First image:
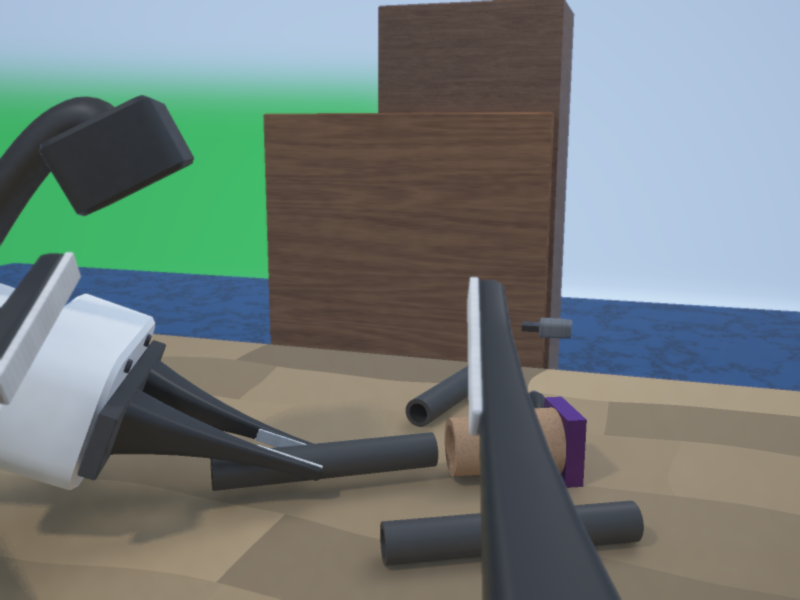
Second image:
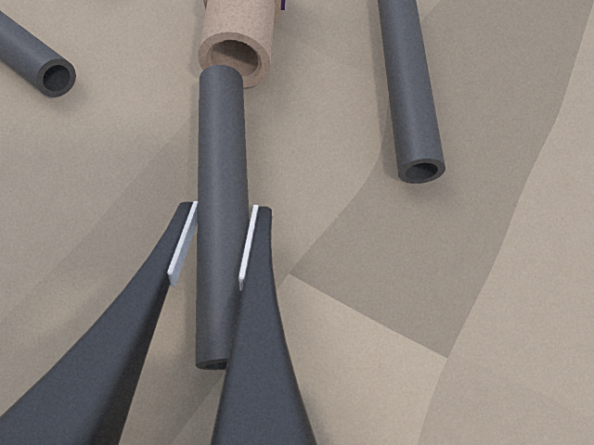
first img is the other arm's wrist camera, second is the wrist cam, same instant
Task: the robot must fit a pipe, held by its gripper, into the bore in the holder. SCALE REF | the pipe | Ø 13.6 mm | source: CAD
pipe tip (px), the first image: [433, 449]
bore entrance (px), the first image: [450, 447]
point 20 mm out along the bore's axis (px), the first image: [400, 449]
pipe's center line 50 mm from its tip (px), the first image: [307, 462]
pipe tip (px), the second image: [221, 81]
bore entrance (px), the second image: [234, 62]
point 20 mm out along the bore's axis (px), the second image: [227, 111]
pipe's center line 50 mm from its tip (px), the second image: [223, 223]
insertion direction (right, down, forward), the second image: [0.03, -0.90, 0.44]
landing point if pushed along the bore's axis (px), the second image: [223, 66]
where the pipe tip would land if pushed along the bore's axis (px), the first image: [448, 448]
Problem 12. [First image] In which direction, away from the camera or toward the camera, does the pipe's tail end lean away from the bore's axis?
toward
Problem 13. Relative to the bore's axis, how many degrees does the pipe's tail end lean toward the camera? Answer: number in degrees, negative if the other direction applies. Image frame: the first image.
+6.5
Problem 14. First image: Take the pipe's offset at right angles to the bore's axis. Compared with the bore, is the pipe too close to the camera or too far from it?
Too far
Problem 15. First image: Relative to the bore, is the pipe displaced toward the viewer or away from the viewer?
Away from the viewer
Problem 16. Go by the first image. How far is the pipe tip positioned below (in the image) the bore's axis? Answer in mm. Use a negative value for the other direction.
+0.5
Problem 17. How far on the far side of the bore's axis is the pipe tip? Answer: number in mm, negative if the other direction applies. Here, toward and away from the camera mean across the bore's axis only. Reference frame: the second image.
+2.9
